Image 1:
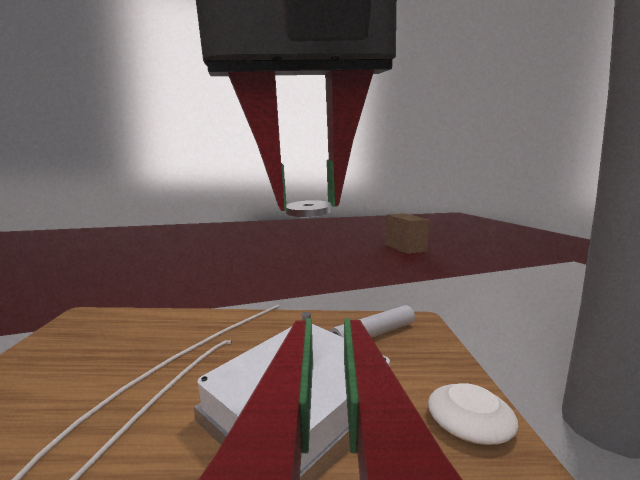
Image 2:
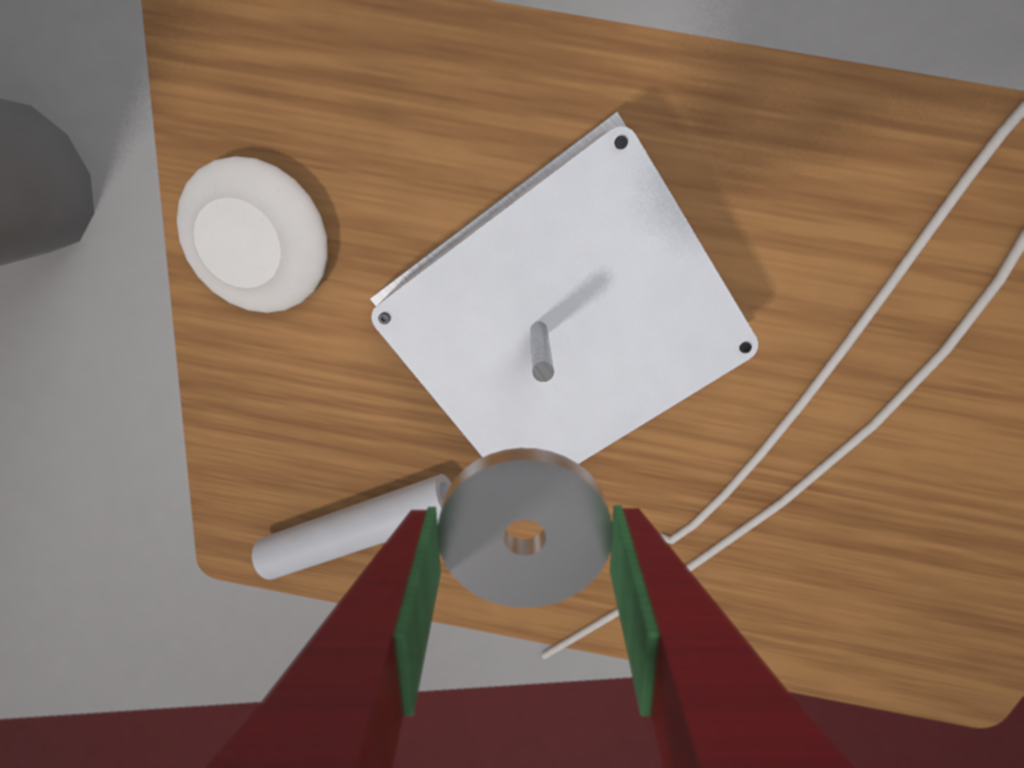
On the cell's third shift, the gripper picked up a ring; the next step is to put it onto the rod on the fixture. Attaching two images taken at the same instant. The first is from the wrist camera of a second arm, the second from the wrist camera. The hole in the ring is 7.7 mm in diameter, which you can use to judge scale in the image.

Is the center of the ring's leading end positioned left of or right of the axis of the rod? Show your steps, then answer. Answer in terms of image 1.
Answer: Leading end at [308, 211], rod at [306, 314]
Gap along the axis ≈ 77.1 mm
Pushed straight on, it lands at [313, 311]
Its miss has a component of 7.8 px right
Scale that way ≈ 1.33 px/mm
Offset = 7.8 / 1.33 = 5.9 mm
Answer: Right

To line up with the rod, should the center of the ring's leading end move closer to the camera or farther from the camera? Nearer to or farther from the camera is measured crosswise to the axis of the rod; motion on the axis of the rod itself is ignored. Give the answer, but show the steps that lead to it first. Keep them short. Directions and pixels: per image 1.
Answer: Image 1: leading end at [308, 211], rod at [306, 314]
Image 2: leading end at [524, 522], rod at [543, 371]
Let g be the gap along the axis, d the offset away from image 1's camera, and s the offset to the right in image 1
s ≈ 5.9 mm
In image 1 it looks 69.3 mm out along the axis: 0.88 g + 0.47 d - 0.01 s = 69.3
In image 2 it looks 27.8 mm out along the axis: 0.34 g + 0.91 d - 0.25 s = 27.8
Solving: g = 77.0 mm, d = 3.4 mm
Answer: Closer
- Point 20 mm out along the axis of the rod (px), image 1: [304, 289]
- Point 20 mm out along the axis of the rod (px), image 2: [545, 396]
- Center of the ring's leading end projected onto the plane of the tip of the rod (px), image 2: [523, 378]
